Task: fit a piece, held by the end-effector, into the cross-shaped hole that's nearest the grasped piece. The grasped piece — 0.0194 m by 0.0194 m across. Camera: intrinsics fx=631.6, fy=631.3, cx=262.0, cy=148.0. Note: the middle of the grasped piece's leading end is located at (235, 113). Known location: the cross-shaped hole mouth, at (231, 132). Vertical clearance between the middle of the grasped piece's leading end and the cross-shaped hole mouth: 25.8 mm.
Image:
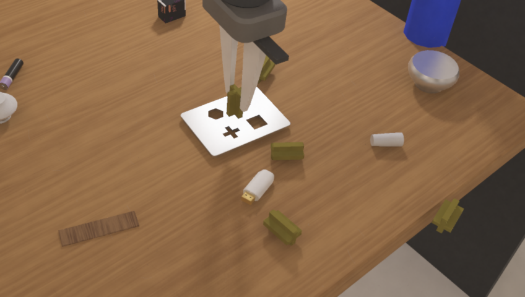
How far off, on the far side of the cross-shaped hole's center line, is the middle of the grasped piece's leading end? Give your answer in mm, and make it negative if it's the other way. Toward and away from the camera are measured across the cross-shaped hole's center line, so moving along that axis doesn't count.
+2.1

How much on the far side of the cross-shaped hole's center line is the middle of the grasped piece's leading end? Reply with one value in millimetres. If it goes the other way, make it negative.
+2.1

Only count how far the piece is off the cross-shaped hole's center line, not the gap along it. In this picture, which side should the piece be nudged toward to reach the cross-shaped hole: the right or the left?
It should be nudged toward the left.

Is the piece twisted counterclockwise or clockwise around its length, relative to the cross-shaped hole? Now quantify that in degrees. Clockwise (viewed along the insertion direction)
clockwise, 1 deg

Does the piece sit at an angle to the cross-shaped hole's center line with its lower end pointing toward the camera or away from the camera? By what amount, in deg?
away, 2 deg

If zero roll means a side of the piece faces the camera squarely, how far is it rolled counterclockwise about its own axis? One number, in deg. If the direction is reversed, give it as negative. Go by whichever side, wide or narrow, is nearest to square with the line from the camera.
+34
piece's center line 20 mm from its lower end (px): (236, 99)
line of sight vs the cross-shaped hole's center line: 45 deg
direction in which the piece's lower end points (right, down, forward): [-0.09, 0.66, 0.74]
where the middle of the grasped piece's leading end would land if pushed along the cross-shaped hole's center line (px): (234, 130)
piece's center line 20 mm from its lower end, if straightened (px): (236, 98)
